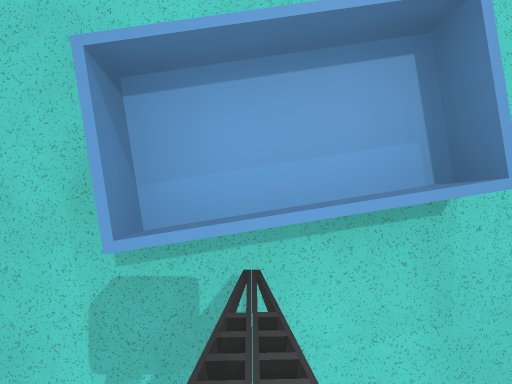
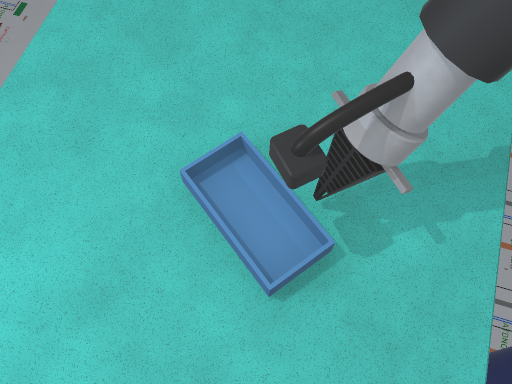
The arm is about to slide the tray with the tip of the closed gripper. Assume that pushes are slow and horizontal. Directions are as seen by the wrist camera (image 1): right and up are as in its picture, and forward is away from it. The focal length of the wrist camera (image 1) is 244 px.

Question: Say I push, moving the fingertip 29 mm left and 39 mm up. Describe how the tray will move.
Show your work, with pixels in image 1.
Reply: The push goes from (251, 274) to (176, 174).
In image 1, it goes mostly up.
The center of mass is at (291, 126). Projected to the push's height, it's at (293, 122).
The push's line passes left of the center of mass.
Pushing up, left of the center of mass, turns it clockwise.
Answer: It slides, and turns clockwise by about 20° (seen from above).
